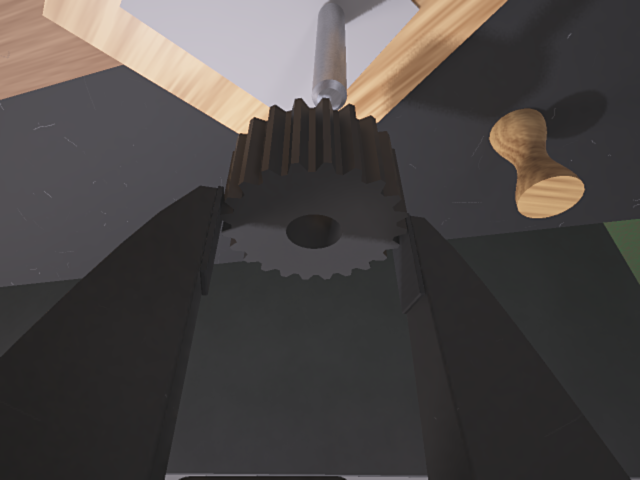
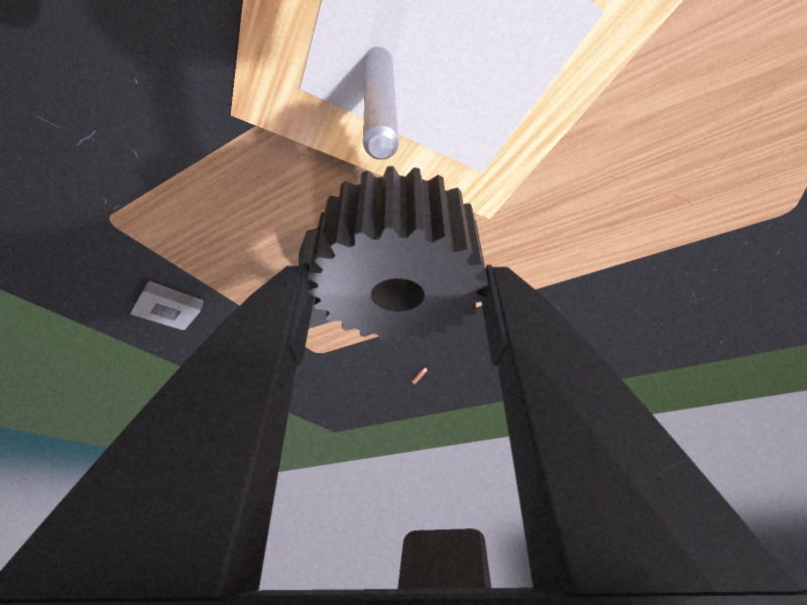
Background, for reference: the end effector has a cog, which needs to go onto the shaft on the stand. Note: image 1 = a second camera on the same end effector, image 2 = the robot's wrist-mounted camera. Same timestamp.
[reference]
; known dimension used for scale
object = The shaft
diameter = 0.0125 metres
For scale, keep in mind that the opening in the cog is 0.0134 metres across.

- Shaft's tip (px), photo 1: x=329, y=99
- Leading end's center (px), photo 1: x=314, y=170
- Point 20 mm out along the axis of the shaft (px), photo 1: x=328, y=134
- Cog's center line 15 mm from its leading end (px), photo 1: x=314, y=211
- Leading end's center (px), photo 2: x=397, y=235
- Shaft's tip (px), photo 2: x=381, y=146
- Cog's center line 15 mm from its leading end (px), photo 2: x=397, y=275
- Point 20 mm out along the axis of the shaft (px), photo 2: x=381, y=182
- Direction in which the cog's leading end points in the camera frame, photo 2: [-0.01, -0.80, 0.60]
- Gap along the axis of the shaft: 40.8 mm
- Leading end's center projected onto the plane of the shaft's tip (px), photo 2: x=393, y=153
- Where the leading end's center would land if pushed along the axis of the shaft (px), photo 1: x=319, y=90
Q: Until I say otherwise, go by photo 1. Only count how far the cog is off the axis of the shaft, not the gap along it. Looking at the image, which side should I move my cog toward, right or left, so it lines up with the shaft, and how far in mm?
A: Right, 3.7 mm
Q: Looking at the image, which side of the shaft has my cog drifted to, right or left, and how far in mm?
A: Left, 3.7 mm
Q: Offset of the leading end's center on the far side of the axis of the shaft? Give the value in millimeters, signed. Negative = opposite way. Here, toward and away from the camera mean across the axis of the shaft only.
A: -3.4
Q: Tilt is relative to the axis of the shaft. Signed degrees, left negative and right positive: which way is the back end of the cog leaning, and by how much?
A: +2°
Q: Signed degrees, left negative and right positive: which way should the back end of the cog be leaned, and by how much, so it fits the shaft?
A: -2°
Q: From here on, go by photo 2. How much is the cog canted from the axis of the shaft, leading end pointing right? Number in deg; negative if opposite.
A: 2
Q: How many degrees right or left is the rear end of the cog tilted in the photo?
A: 2° left.
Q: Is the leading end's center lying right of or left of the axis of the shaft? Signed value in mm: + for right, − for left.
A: 4.2
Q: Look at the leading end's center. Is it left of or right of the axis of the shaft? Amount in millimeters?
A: 4.2 mm right
